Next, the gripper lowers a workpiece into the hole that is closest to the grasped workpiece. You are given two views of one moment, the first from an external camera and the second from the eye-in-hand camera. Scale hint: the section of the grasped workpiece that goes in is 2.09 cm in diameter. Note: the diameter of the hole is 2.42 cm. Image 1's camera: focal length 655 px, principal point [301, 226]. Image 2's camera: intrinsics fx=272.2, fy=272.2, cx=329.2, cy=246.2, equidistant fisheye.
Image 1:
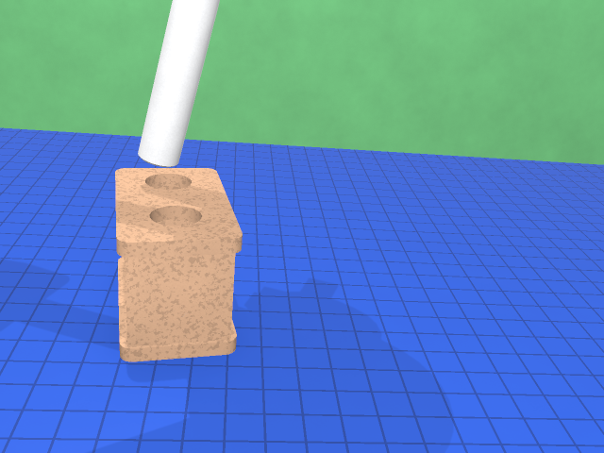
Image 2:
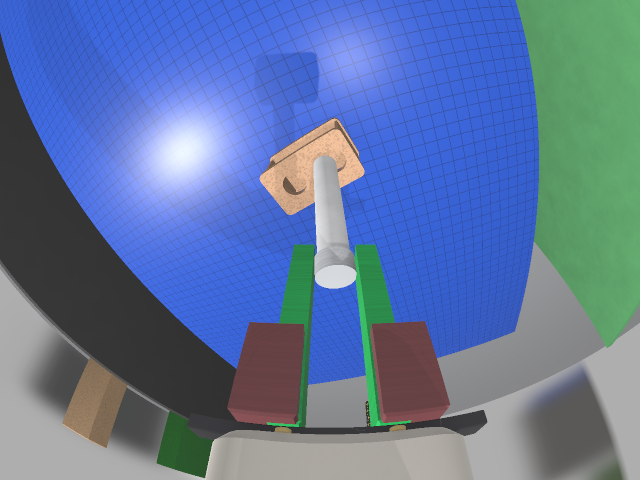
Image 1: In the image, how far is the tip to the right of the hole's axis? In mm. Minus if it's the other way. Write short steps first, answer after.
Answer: Tip at [158, 159], hole at [168, 181]
Gap along the axis ≈ 14.3 mm
Pushed straight in, it lands at [158, 185]
Its miss has a component of 10.4 px to the left
Scale that way ≈ 1.94 px/mm
Offset = 10.4 / 1.94 = 5.4 mm
=> -5.4
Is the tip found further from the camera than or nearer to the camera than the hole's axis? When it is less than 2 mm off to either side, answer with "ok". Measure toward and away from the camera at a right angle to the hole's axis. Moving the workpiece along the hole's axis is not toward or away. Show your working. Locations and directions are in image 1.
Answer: Image 1: tip at [158, 159], hole at [168, 181]
Image 2: tip at [324, 164], hole at [333, 161]
Let g be the gap along the axis, d the offset away from image 1's camera, and s the offset to the right in image 1
s ≈ -5.4 mm
In image 1 it looks 11.1 mm out along the axis: 0.94 g + 0.35 d = 11.1
In image 2 it looks -8.3 mm across the axis (right is positive): 0.9 d + 0.43 s = -8.3
Solving: g = 14.3 mm, d = -6.6 mm
=> Nearer
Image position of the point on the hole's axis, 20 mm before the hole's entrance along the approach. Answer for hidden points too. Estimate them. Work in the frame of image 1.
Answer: [168, 145]
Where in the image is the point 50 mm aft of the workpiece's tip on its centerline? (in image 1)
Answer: [180, 65]
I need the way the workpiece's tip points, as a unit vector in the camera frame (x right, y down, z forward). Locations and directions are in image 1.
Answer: [-0.30, 0.87, 0.38]
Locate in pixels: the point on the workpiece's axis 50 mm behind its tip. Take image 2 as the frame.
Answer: [328, 199]
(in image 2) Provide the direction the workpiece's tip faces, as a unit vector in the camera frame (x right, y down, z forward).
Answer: [-0.07, -0.76, 0.65]
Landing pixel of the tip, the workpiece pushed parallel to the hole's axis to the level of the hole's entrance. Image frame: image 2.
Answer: [324, 159]
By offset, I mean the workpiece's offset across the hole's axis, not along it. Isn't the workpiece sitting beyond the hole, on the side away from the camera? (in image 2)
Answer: No
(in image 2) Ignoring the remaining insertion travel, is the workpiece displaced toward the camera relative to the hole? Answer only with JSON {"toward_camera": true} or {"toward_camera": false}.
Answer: {"toward_camera": true}
